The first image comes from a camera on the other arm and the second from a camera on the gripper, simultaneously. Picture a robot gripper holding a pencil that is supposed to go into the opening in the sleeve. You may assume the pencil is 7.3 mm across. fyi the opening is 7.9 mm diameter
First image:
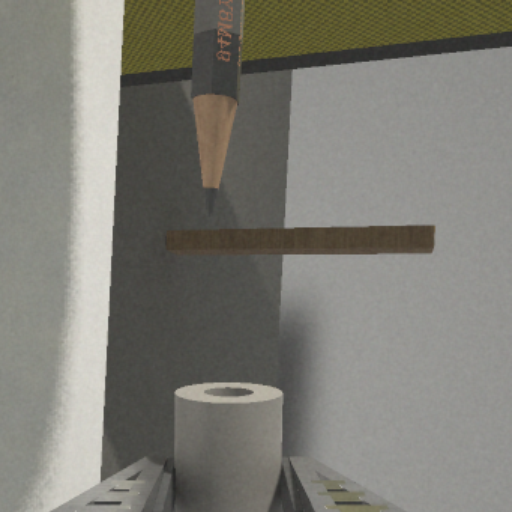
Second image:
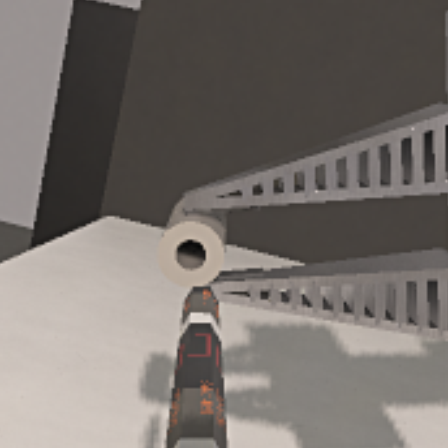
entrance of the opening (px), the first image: (228, 391)
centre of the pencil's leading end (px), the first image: (209, 216)
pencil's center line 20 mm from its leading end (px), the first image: (216, 69)
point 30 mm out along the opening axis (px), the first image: (230, 196)
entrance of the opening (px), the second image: (190, 255)
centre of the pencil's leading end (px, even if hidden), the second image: (201, 288)
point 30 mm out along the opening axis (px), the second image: (184, 280)
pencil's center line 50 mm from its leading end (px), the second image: (200, 336)
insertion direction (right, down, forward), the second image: [0.02, -0.25, 0.97]
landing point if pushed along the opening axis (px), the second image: (205, 265)
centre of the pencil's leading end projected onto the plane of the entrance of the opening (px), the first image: (209, 395)
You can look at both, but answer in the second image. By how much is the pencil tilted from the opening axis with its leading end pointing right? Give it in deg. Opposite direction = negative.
-2
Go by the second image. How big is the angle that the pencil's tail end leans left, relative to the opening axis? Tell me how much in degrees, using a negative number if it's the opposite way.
-2
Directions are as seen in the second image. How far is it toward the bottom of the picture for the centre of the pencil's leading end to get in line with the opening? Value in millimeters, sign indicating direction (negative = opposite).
-3
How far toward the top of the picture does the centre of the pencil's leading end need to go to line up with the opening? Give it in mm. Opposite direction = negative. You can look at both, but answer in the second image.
3
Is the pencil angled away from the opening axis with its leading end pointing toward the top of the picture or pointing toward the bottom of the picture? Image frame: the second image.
down
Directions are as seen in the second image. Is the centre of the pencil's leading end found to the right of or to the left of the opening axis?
right
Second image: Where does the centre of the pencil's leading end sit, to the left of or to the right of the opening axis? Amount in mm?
right, 4 mm
